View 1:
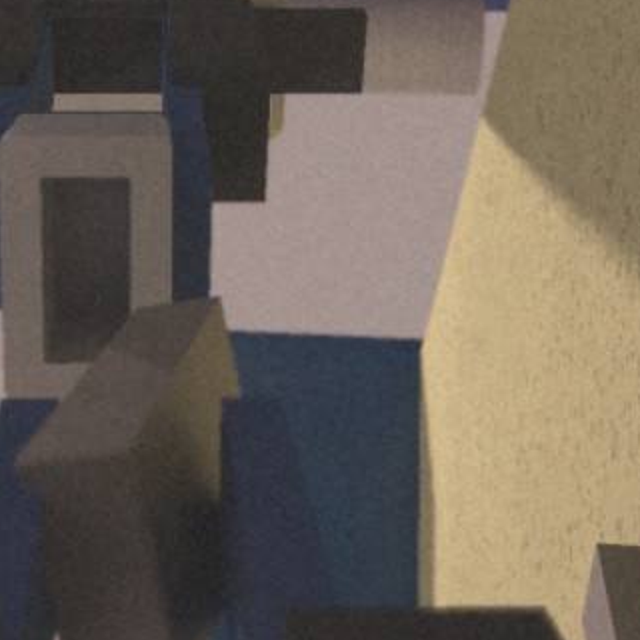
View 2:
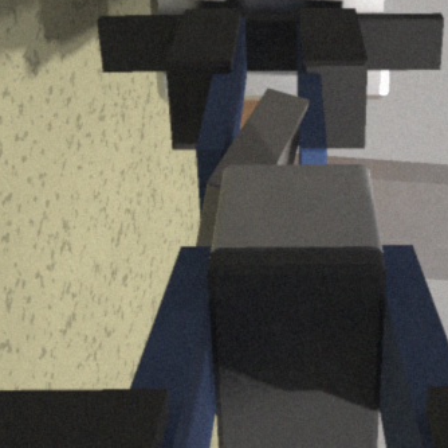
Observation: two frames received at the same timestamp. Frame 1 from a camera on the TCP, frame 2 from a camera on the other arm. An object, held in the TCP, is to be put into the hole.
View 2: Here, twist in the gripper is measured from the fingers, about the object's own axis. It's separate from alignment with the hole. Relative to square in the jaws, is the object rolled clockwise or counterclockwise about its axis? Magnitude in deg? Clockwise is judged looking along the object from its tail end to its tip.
Counterclockwise, 12°
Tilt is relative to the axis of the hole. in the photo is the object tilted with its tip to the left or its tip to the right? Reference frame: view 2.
left
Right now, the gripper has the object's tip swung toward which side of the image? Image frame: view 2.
Left
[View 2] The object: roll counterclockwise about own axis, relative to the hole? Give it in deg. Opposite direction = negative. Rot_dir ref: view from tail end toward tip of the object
12
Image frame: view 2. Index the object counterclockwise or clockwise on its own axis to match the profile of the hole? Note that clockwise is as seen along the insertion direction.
Clockwise
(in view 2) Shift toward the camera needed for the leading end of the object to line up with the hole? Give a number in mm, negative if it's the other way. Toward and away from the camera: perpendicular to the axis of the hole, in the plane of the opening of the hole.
10
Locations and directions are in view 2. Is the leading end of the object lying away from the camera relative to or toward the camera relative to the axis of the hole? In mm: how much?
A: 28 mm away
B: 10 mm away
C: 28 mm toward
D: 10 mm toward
B
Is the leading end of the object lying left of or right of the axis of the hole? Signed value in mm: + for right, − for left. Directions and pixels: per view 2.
-12
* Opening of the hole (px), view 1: x=86, y=271
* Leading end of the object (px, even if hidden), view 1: x=199, y=396
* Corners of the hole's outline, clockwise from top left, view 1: x=40, y=177, x=130, y=177, x=131, y=363, x=43, y=363
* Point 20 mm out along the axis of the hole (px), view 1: x=77, y=321
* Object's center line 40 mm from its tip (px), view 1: x=105, y=582
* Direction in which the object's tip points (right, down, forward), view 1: [0.20, -0.21, 0.96]
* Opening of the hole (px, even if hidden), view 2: x=296, y=262
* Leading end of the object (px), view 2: x=222, y=242
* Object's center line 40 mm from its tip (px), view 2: x=277, y=138
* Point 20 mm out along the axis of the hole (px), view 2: x=296, y=192
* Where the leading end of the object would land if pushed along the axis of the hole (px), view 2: x=212, y=311
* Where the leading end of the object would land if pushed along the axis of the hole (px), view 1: x=193, y=342
